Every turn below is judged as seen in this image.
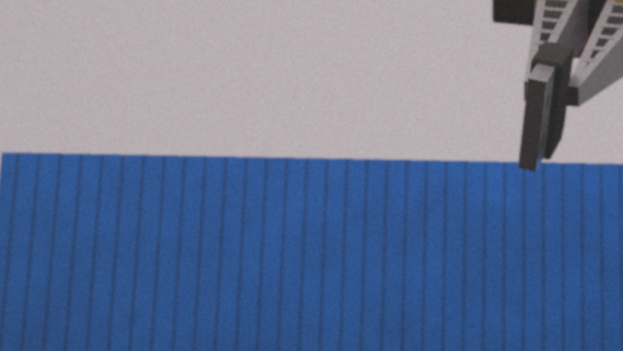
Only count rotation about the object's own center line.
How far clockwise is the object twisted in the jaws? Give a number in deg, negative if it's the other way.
6
